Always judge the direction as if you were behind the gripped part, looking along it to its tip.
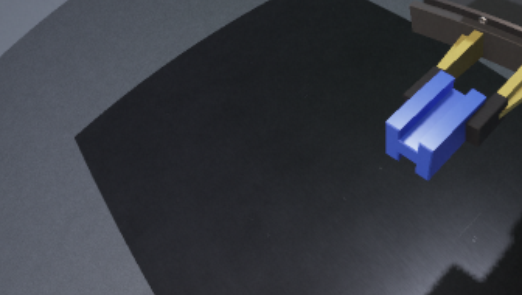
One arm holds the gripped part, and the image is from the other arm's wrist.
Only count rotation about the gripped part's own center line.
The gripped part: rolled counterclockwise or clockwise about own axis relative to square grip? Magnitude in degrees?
10° counterclockwise
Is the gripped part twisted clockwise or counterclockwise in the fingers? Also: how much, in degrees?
10° counterclockwise
